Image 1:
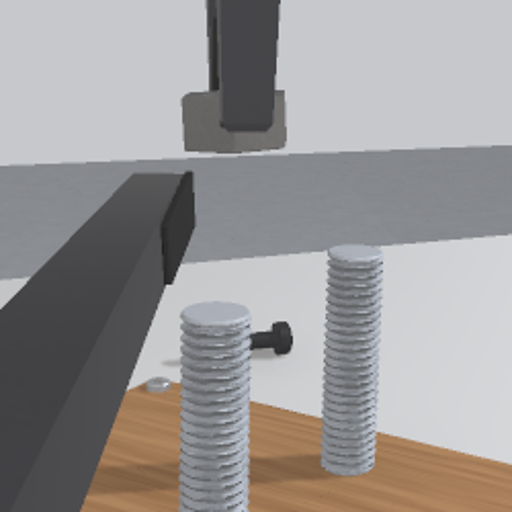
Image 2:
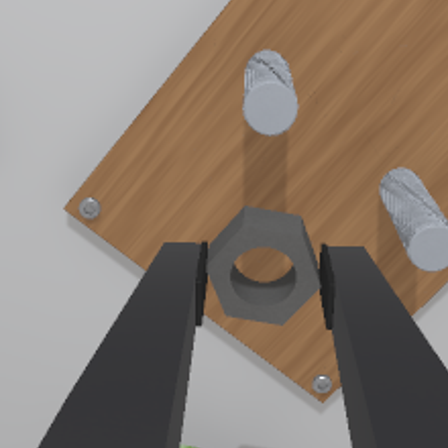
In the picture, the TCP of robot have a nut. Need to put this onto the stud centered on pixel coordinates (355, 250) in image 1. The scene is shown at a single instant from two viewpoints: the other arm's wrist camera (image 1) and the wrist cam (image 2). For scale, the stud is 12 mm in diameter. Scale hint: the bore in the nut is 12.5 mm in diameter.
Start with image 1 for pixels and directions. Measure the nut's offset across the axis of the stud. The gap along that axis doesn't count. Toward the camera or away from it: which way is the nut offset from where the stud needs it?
Toward
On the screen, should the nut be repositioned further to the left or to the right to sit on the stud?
It should be repositioned further to the right.
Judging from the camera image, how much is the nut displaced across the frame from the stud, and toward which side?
24.4 mm toward the left
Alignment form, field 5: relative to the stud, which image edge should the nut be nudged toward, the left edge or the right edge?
Right edge
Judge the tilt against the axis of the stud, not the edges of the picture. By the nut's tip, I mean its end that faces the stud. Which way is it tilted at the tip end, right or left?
right
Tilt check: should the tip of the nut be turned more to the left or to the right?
left
